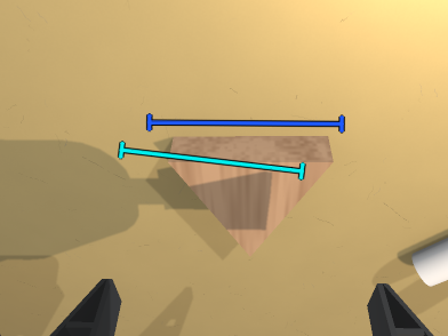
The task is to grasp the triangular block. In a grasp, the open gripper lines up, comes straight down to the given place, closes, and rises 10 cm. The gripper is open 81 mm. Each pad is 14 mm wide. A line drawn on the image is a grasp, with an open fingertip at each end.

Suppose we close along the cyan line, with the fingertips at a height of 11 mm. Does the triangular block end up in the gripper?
No
